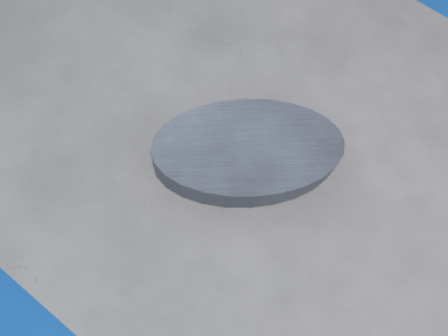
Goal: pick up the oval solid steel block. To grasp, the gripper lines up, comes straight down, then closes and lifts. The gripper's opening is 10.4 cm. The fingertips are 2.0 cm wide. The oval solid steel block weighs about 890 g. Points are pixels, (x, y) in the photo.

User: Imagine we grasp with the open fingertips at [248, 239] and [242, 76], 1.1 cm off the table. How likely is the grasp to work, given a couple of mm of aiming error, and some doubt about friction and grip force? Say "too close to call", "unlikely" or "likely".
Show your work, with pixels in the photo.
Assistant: Way in: clear.
The fingers overlap it by 1.1 cm from their tips.
Width at the pads: 6.0 cm
Once gripped, the pads press on it head-on.
Weight: about 890 g
Center of mass: [246, 153], 0.0 cm horizontally from the middle of where it's gripped
The pads can hold that.
Answer: likely
